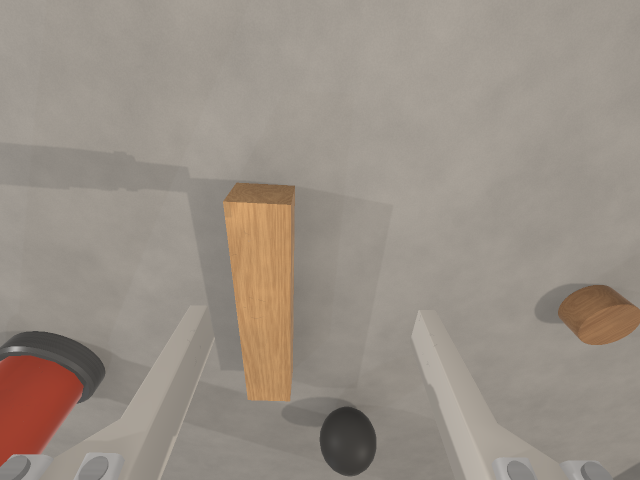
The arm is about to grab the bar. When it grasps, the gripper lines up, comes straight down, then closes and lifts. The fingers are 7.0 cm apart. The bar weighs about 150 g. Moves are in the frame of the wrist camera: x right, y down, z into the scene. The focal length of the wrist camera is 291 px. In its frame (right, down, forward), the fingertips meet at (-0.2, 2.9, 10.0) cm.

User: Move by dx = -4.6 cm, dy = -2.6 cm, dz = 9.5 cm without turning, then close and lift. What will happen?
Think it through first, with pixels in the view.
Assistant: Open fingertips: (196, 244) and (300, 246)
Their height above the table: 2.2 cm
Way in: clear.
The fingers overlap it by 1.0 cm from their tips.
Width at the pads: 3.8 cm
Once gripped, the pads press on it head-on.
Weight: about 150 g
Center of mass: (267, 309), 6.4 cm horizontally from the middle of where it's gripped
The pads can hold that.
Answer: It's held firmly, and lifts cleanly.

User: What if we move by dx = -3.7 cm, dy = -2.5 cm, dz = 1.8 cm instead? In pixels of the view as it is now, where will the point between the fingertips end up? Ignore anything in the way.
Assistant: (222, 249)

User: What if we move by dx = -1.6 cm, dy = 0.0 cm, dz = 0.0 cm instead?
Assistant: (268, 325)

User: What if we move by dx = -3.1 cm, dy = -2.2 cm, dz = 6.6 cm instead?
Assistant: (261, 252)

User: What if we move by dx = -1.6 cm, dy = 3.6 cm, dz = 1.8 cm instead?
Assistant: (274, 401)
